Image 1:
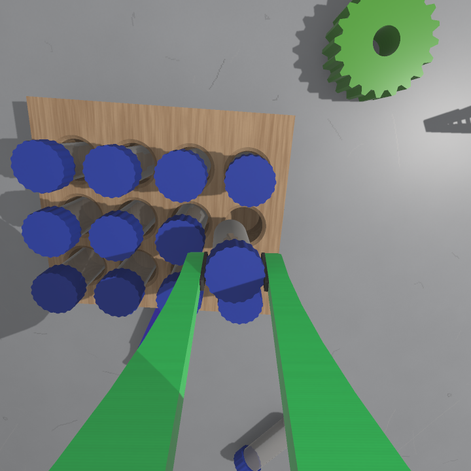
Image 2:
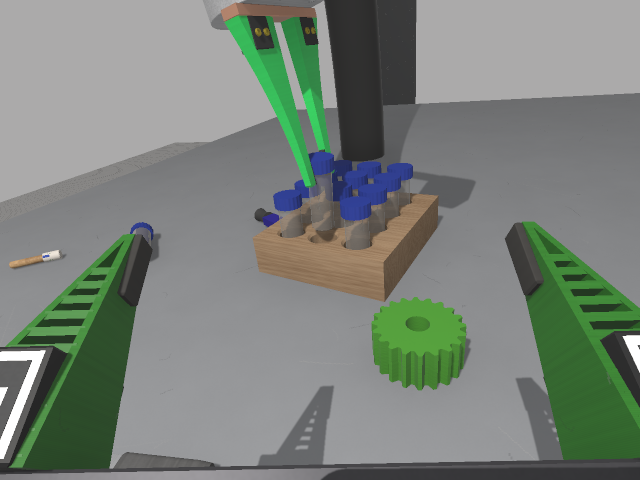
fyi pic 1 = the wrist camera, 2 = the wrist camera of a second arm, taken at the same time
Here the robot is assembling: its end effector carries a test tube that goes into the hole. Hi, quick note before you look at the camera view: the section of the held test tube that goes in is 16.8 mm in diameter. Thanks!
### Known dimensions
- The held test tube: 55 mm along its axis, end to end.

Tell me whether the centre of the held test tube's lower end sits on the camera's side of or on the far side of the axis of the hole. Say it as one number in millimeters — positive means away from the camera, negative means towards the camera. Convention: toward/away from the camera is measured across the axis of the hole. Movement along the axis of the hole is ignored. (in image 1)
3
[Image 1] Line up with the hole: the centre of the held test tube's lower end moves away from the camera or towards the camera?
Towards
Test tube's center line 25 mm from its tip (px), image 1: (231, 249)
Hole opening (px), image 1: (243, 226)
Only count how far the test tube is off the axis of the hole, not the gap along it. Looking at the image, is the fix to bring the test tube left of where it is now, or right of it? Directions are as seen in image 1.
The fix is to bring it right.
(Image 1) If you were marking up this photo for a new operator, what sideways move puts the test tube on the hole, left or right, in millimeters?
Right, 7 mm
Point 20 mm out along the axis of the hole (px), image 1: (244, 239)
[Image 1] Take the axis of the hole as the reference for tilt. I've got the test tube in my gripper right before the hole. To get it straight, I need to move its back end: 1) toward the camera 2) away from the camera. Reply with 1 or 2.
2
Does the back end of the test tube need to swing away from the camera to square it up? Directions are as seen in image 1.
Yes
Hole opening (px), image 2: (323, 236)
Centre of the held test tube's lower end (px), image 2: (323, 226)
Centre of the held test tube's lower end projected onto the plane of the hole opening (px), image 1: (230, 232)
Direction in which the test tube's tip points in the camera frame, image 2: [0.07, 0.86, 0.50]
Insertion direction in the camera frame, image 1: [0.00, -0.32, 0.95]
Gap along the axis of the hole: 5 mm
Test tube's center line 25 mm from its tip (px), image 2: (321, 196)
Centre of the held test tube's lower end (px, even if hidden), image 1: (230, 235)
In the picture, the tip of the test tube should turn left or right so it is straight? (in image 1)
right
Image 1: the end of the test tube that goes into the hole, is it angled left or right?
left
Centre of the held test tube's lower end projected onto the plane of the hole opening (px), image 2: (323, 232)
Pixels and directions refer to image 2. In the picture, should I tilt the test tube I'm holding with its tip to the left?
No
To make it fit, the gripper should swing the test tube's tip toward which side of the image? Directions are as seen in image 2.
Right
